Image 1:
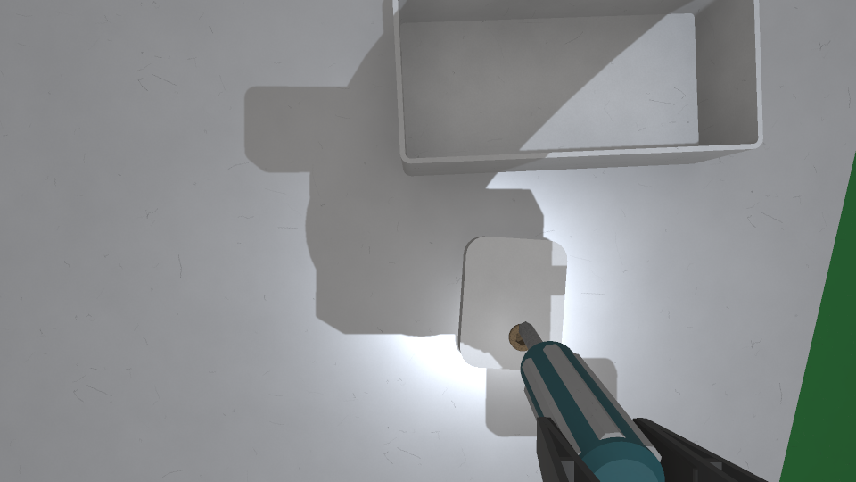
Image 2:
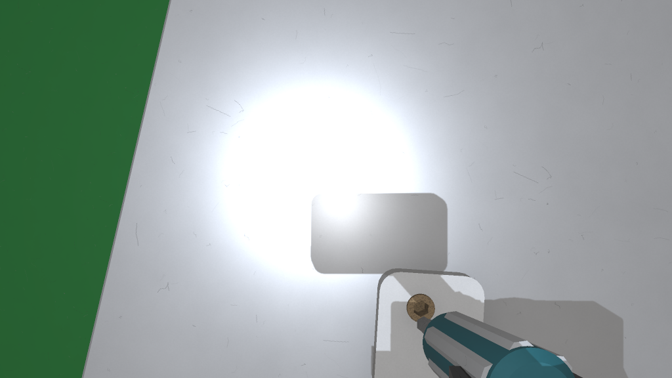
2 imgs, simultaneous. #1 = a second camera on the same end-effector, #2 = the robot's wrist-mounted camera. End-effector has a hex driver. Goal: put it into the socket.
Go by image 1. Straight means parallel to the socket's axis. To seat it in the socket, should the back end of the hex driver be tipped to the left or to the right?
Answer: right
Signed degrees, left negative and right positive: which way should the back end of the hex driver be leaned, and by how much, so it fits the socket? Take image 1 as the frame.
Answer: +3°
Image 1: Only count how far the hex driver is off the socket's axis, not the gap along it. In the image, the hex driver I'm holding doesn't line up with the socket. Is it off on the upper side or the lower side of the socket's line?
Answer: upper
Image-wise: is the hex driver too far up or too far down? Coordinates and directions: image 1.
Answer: Too far up
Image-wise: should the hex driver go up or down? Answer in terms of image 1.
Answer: Down
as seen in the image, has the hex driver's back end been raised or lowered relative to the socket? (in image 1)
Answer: it's been lowered.
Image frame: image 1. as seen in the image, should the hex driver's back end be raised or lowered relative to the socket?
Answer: it should be raised.
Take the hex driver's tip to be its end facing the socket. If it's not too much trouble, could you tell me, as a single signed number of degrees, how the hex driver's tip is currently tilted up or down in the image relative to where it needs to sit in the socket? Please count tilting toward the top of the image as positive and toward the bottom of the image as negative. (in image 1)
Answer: +7°
